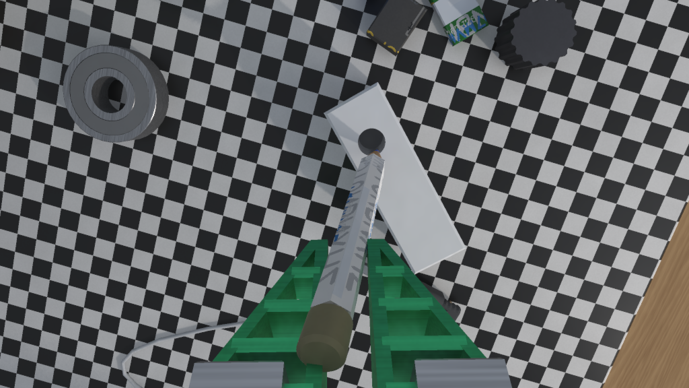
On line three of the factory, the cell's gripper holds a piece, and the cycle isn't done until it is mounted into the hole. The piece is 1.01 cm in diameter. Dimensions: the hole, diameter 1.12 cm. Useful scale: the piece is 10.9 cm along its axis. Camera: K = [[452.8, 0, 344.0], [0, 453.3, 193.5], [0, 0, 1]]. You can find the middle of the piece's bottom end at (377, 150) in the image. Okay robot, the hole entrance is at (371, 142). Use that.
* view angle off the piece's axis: 23°
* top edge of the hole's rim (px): (371, 128)
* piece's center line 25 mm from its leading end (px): (369, 176)

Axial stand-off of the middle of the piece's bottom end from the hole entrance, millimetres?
Unclear from nearly end-on: probably 0 to 9 mm. A look from the side would settle it.

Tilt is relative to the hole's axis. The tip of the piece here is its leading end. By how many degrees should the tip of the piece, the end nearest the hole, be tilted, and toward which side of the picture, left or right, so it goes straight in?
7° to the left

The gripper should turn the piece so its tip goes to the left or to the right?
So the tip goes to the left.
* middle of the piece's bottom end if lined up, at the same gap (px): (371, 142)

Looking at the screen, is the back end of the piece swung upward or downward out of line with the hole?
downward

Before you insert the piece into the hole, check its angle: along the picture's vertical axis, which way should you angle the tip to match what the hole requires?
Down
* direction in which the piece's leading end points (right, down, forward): [0.17, -0.46, 0.87]
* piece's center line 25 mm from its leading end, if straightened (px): (378, 158)
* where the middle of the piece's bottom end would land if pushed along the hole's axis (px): (376, 150)

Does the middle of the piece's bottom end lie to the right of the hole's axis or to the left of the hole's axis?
right

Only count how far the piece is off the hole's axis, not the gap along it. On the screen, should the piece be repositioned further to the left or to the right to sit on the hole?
It should be repositioned further to the left.
